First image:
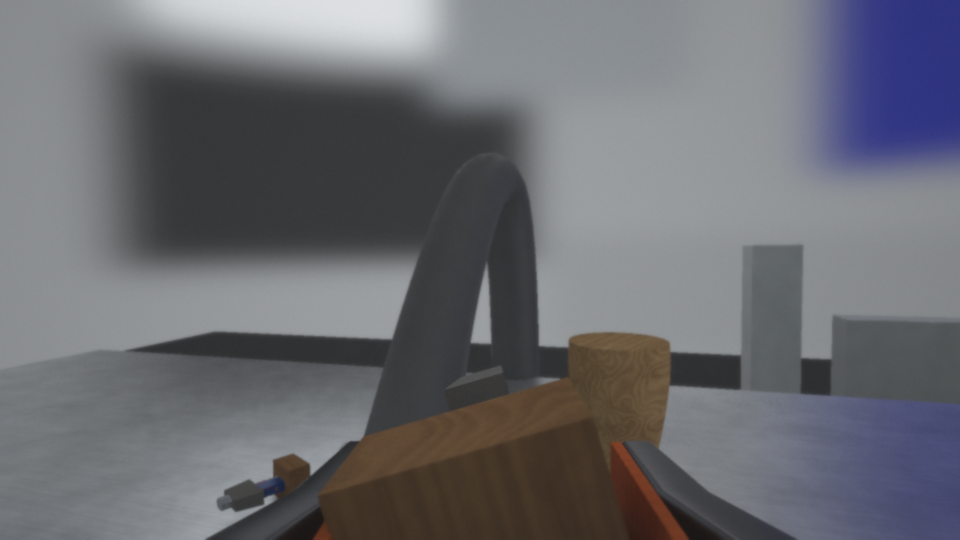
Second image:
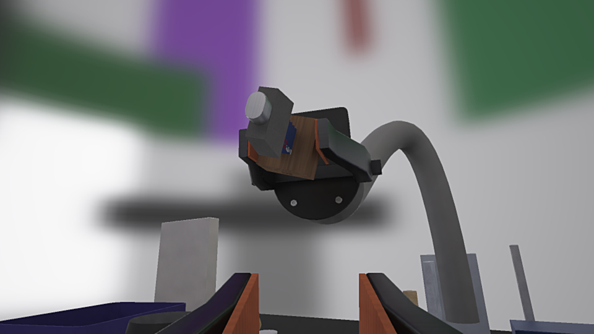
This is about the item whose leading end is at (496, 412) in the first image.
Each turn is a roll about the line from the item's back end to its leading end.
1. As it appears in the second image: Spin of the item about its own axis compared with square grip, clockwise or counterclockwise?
Clockwise
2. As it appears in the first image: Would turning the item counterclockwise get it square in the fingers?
No
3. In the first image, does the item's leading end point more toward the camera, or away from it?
Away
